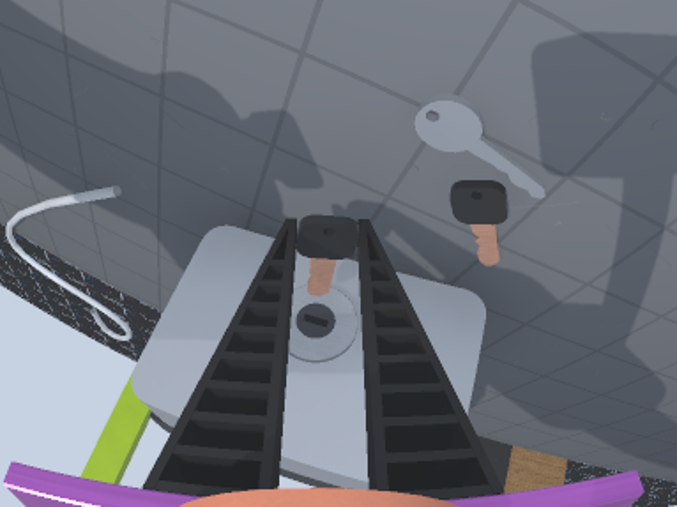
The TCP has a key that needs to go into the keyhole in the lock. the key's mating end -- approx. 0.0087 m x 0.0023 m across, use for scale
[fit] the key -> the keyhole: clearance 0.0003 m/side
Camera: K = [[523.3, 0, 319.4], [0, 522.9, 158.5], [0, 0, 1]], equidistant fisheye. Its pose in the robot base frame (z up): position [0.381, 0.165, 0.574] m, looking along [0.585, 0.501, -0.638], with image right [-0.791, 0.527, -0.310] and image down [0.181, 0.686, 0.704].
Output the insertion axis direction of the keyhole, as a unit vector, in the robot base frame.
[0.56, 0.83, 0.00]

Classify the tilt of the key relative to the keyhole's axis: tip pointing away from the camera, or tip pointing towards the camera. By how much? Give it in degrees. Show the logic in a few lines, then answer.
If it were straight, the key would be seen about 27° from end-on
It's seen about 30° from end-on
Its back end leans 30 - 27 = 3° away from the camera, so its tip points towards the camera
Answer: towards, 3 deg

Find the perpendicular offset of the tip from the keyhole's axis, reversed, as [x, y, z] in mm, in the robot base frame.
[-1.6, 1.1, 5.8]

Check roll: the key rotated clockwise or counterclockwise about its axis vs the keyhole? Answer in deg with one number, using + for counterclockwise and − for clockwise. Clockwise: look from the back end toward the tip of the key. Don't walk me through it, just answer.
+17

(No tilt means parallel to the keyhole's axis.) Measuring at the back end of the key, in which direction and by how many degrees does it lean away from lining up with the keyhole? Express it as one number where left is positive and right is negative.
-6°

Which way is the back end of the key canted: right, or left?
It's canted right.

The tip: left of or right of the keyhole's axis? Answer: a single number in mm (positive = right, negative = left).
0.0

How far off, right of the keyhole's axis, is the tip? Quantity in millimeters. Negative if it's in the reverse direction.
0.0

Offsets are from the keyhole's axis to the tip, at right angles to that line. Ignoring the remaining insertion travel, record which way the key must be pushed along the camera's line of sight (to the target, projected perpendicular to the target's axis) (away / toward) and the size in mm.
Toward, 6.1 mm

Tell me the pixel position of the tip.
(315, 293)

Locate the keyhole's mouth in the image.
(315, 320)

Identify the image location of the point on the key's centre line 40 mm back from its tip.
(329, 227)

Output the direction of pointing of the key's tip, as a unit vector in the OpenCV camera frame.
[-0.11, 0.70, 0.71]

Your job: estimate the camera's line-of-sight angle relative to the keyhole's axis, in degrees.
24 deg

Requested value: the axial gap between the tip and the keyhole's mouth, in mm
10.6 mm

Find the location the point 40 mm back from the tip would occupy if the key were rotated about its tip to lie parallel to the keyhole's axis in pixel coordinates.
(315, 231)

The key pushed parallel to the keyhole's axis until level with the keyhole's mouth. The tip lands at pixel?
(315, 306)
